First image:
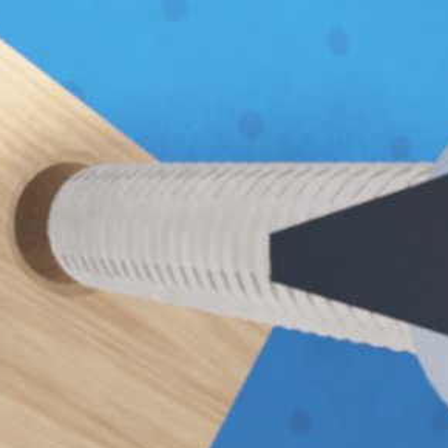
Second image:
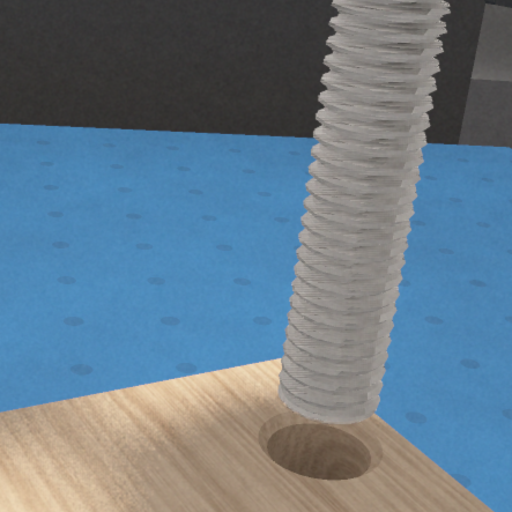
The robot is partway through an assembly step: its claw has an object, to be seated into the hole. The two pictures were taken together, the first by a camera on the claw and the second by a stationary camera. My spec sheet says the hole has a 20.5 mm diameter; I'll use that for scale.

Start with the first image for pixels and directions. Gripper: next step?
It's lined up and straight, so guide it straight in.
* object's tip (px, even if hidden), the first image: (102, 225)
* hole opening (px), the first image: (75, 223)
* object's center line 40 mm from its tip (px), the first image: (245, 240)
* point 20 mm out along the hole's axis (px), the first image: (134, 229)
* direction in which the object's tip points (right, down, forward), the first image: [-0.51, -0.06, 0.86]
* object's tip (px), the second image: (327, 399)
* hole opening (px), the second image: (320, 443)
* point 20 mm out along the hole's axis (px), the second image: (335, 352)
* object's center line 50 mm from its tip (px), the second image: (367, 149)
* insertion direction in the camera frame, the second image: [-0.12, 0.92, 0.38]
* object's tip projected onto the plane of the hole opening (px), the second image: (320, 442)
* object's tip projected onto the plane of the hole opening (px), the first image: (75, 223)
